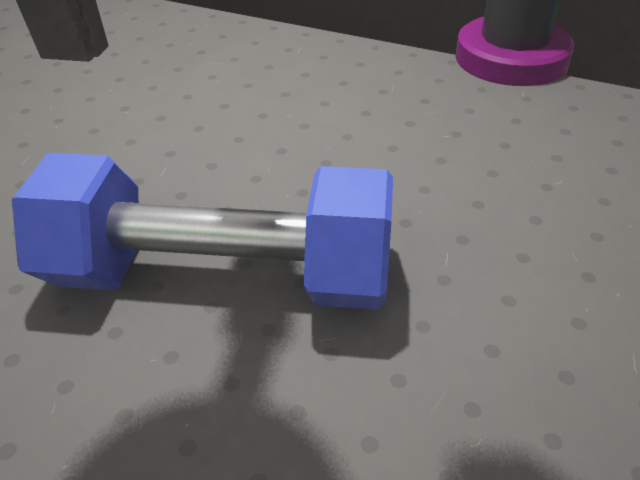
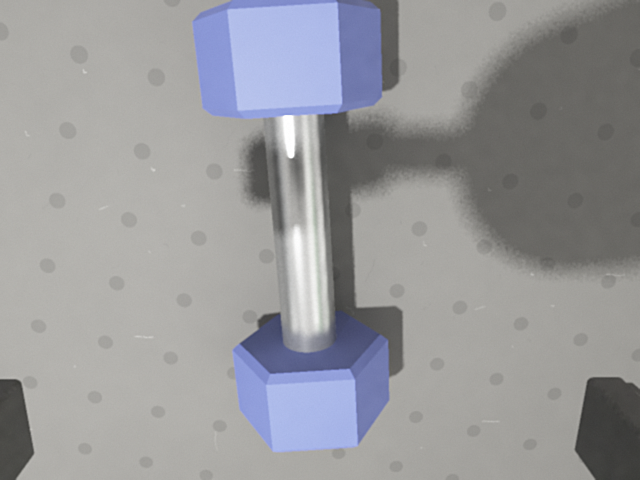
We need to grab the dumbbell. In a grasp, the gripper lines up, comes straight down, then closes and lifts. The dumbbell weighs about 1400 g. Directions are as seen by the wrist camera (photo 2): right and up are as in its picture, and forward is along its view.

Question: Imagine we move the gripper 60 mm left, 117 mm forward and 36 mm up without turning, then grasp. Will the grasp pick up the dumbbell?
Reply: No.
